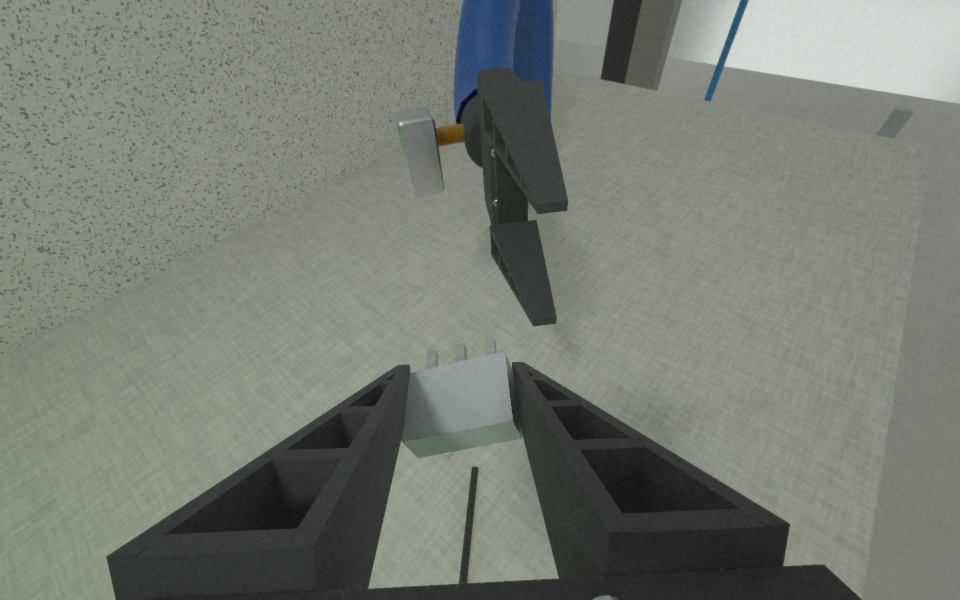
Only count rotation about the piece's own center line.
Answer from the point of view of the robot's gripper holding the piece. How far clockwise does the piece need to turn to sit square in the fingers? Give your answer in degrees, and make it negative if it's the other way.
+19
